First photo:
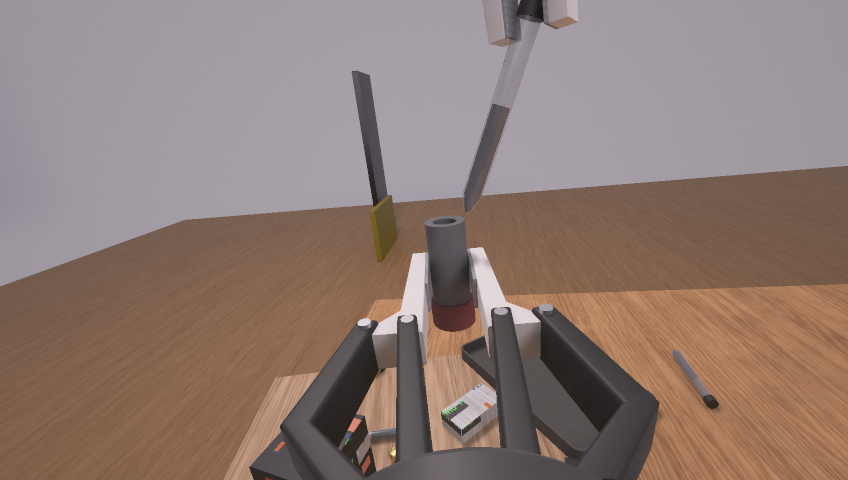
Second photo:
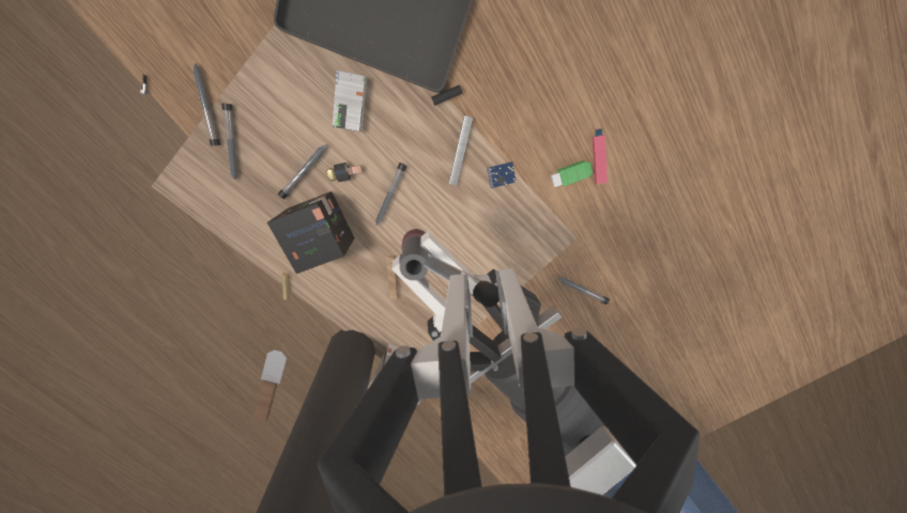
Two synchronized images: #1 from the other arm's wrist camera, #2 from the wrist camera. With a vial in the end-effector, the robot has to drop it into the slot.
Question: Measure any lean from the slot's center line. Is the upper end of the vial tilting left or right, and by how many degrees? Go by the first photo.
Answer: Right, 21 degrees
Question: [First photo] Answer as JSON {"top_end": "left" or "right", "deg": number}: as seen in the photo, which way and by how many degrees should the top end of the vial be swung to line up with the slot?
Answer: {"top_end": "left", "deg": 21}
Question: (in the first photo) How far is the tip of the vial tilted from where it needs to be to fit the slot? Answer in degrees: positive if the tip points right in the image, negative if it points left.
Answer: -21°
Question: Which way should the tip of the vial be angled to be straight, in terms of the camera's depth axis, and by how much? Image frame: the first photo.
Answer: Toward the camera, 5°
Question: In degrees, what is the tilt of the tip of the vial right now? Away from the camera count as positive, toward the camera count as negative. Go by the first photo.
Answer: +5°
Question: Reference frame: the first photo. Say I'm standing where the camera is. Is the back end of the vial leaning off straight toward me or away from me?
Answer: Toward
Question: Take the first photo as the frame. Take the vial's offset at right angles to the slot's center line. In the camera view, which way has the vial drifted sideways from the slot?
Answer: To the right
